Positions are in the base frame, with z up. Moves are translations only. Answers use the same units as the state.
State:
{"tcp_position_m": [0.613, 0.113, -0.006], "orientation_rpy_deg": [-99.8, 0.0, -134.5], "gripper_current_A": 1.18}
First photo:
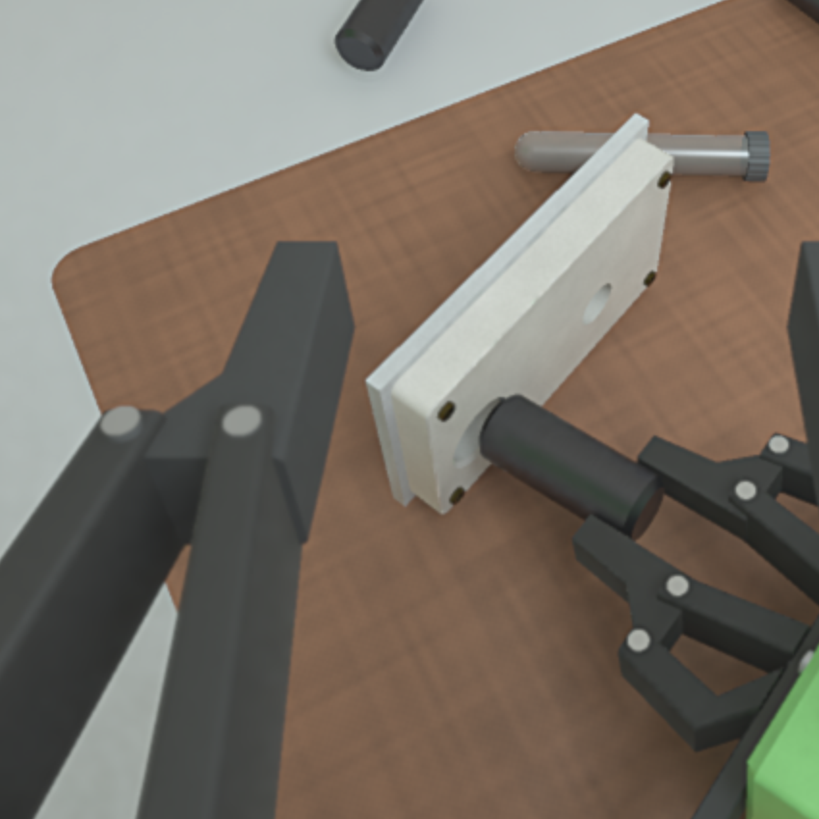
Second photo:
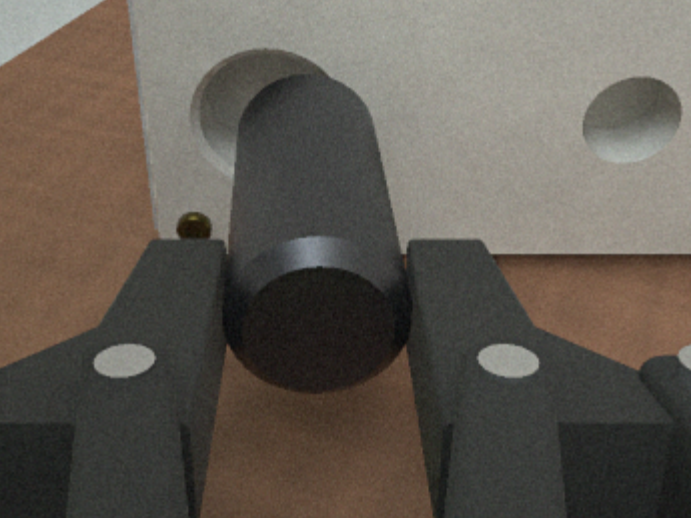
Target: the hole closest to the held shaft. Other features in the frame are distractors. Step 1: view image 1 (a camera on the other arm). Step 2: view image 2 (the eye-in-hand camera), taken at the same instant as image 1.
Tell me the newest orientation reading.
[-99.8, 0.0, -134.5]

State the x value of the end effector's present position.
0.613

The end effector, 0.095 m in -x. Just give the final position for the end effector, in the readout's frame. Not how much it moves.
[0.518, 0.113, -0.006]
